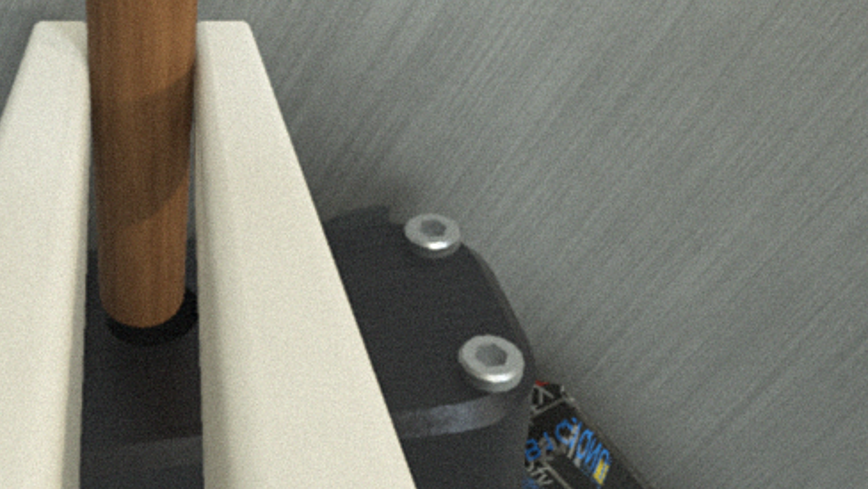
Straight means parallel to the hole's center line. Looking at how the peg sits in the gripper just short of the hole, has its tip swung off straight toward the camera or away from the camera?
Its tip has swung 14° away from the camera.
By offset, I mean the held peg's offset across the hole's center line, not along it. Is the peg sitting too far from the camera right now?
No
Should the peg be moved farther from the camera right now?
Yes
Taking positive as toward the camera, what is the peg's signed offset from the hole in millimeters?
+1 mm
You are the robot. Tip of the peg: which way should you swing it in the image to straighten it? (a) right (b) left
a
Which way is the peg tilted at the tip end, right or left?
Left
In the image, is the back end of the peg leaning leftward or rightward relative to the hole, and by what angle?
Rightward, 5°
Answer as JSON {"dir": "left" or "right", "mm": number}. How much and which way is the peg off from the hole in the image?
{"dir": "left", "mm": 1}
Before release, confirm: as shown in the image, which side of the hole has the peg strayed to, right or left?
Left
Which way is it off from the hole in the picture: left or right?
Left
